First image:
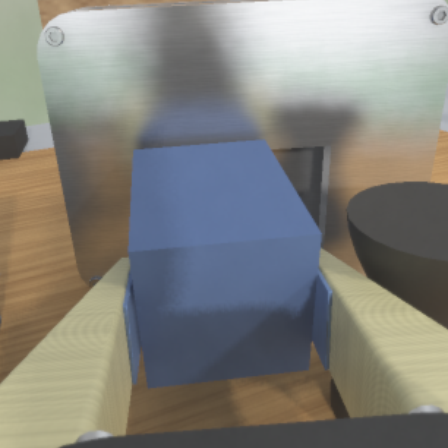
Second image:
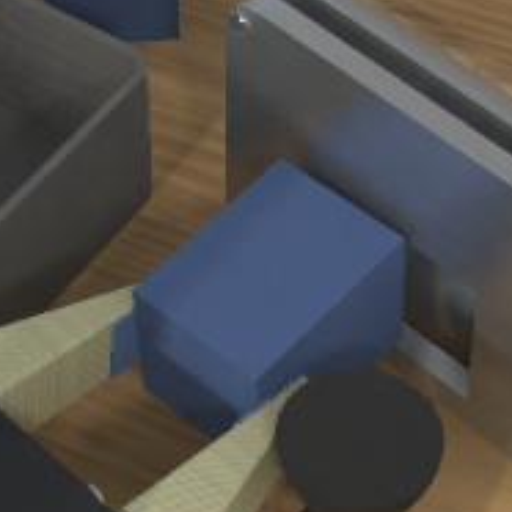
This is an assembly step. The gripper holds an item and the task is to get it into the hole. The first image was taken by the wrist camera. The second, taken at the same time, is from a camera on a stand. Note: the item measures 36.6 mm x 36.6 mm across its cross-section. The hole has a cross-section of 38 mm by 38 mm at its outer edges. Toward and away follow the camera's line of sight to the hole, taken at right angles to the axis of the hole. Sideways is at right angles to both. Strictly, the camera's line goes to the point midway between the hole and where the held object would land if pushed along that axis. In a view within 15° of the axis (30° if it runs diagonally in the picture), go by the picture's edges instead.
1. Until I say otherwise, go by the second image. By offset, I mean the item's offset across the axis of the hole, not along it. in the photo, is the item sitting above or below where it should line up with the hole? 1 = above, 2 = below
1

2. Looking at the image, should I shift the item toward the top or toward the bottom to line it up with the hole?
Shift it toward the bottom of the image.

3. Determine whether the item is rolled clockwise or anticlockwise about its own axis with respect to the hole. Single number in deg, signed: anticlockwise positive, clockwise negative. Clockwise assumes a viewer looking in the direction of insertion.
0

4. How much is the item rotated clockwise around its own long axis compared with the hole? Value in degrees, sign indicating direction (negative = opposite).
0

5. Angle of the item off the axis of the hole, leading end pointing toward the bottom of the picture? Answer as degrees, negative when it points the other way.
-4

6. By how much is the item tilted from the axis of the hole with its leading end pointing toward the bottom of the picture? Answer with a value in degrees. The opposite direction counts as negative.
-4

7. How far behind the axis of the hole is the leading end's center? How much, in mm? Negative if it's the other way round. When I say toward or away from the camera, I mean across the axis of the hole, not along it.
5.0

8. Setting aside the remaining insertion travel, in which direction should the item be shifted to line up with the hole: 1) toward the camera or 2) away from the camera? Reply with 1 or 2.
1

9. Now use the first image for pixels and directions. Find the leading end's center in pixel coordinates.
[202, 202]

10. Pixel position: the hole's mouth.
[264, 209]

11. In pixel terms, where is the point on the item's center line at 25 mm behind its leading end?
[212, 249]

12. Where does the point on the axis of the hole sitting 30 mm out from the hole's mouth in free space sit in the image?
[285, 261]

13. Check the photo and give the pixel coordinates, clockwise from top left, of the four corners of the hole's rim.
[199, 153], [331, 145], [322, 258], [205, 266]

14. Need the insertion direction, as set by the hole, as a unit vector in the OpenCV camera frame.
[-0.05, -0.44, 0.90]

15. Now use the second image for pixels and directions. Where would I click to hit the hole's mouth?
[408, 300]

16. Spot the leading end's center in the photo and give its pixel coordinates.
[342, 247]

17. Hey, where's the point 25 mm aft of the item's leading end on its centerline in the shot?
[271, 314]

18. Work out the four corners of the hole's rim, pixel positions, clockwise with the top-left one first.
[350, 200], [477, 292], [466, 399], [345, 308]

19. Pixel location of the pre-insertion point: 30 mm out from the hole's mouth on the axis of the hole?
[319, 374]

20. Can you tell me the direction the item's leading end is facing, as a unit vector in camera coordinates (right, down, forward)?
[0.68, -0.53, 0.51]

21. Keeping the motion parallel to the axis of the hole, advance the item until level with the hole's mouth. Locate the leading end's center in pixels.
[348, 242]

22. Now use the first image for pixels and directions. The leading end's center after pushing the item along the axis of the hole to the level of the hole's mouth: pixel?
[202, 199]

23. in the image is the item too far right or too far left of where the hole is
too far left
